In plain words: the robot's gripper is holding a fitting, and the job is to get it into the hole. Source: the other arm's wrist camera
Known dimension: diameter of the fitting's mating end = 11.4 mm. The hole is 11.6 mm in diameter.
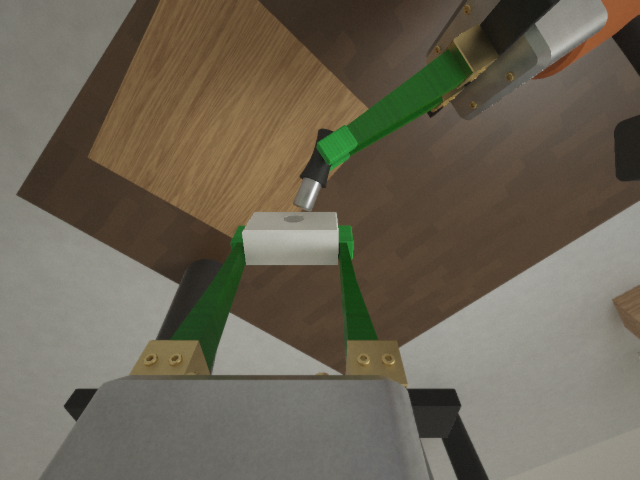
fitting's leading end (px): [301, 207]
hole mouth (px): [293, 218]
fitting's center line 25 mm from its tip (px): [318, 167]
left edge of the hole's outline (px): [283, 218]
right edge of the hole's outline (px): [304, 218]
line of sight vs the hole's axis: 69°
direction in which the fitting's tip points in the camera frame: [-0.38, 0.93, -0.04]
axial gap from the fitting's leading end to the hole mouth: 6.3 mm
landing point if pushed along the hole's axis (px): [302, 218]
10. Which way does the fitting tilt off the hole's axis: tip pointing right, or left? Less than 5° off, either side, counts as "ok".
left
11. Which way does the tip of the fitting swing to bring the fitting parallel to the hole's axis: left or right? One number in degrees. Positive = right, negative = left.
25
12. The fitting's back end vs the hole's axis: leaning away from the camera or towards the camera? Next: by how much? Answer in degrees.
away, 26°
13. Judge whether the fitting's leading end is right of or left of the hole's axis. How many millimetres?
right, 4.8 mm
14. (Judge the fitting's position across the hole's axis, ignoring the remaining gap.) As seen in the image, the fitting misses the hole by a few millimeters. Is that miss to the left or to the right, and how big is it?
To the right, 4.8 mm
